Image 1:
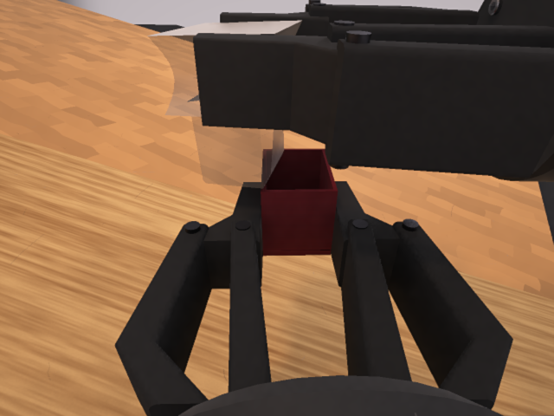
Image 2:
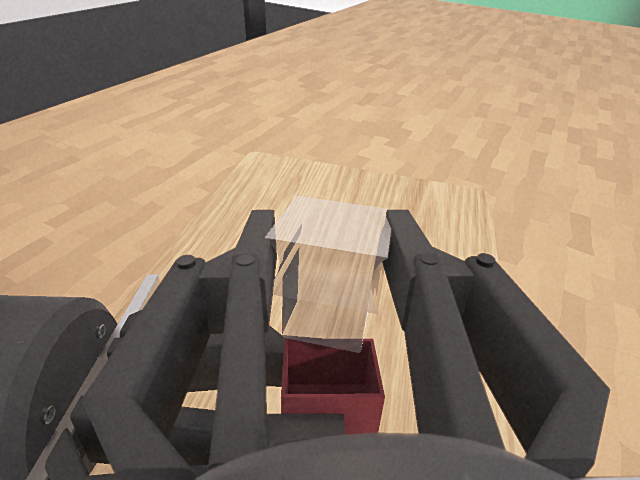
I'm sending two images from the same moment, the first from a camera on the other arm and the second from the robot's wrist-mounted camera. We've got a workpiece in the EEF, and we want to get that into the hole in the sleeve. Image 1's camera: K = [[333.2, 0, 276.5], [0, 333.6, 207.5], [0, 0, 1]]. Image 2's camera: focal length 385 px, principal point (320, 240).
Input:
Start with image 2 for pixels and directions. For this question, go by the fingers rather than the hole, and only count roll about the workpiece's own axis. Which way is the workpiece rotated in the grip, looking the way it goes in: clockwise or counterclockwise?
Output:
clockwise

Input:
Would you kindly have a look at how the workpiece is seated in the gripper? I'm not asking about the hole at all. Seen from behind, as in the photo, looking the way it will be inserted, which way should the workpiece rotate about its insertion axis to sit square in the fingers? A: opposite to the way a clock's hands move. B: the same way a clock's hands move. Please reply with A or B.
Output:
A

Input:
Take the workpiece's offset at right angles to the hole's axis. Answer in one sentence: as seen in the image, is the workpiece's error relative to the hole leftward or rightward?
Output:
Its error is leftward.

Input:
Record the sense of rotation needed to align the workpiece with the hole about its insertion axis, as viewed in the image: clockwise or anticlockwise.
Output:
anticlockwise

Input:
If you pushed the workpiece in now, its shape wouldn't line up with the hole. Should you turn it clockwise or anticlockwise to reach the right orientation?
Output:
Turn it anticlockwise.

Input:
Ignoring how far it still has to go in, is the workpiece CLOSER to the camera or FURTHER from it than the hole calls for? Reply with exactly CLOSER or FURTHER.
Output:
FURTHER

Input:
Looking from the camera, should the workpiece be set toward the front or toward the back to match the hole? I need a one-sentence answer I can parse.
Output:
It should be set toward the front.

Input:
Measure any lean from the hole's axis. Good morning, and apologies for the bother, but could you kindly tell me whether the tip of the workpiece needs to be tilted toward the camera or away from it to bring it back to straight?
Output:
Away

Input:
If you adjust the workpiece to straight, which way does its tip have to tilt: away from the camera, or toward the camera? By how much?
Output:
Away from the camera, 2.1 degrees
